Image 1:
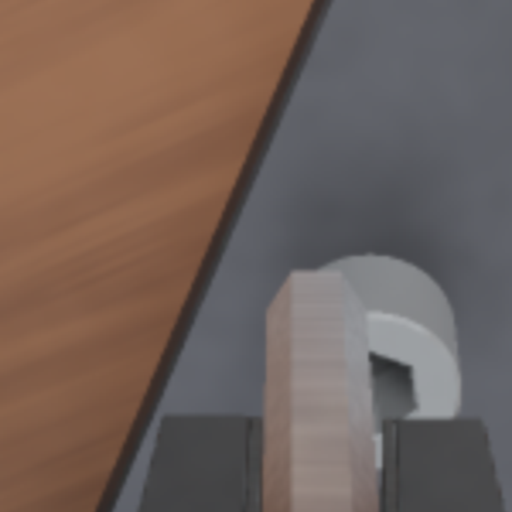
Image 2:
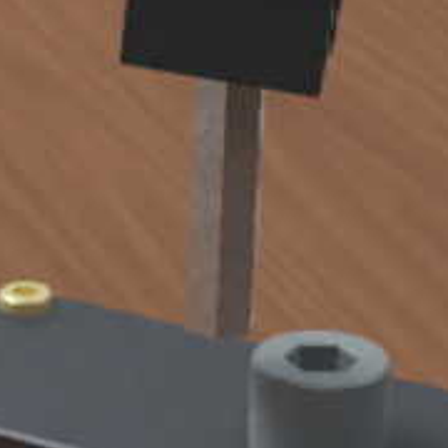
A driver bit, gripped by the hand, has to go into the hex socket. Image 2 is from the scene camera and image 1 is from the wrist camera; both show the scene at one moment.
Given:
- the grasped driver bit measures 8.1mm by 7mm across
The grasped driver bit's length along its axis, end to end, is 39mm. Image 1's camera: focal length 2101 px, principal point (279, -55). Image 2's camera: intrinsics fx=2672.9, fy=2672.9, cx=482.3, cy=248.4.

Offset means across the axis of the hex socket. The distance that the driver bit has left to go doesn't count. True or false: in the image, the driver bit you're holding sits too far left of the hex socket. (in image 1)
True

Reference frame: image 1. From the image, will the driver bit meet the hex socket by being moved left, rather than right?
No

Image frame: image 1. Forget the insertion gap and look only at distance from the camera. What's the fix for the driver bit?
Move it away from the camera.

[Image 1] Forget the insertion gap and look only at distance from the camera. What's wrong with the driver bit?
Too close to the camera.

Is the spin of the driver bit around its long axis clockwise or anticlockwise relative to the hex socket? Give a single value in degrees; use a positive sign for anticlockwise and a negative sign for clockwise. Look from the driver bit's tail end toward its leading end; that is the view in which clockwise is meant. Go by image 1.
21.5

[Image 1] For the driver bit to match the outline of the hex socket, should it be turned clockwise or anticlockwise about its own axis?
Clockwise
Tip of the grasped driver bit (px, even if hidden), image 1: (316, 307)
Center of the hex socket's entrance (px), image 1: (370, 394)
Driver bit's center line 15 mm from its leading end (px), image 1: (318, 406)
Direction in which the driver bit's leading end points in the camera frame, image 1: [0.01, -0.34, 0.94]
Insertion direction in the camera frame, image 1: [0.02, -0.33, 0.94]
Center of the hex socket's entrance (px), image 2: (321, 357)
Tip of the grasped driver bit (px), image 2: (219, 328)
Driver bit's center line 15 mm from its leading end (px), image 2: (225, 200)
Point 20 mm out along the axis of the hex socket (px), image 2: (330, 189)
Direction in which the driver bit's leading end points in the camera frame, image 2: [-0.07, 0.93, 0.35]
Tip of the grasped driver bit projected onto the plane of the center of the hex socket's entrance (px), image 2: (218, 366)
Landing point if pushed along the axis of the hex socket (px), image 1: (316, 280)
